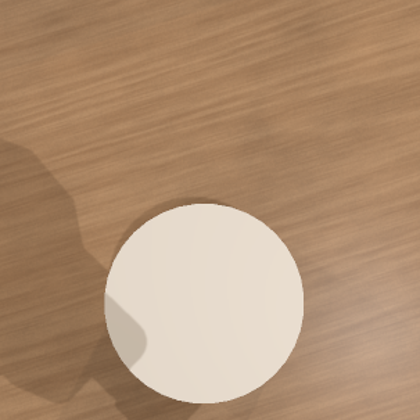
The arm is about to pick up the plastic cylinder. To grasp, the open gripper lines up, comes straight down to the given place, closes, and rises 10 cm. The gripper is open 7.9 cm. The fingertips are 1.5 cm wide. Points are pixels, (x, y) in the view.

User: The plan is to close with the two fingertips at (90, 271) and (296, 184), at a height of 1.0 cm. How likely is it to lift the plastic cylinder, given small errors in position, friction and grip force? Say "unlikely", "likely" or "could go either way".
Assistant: could go either way
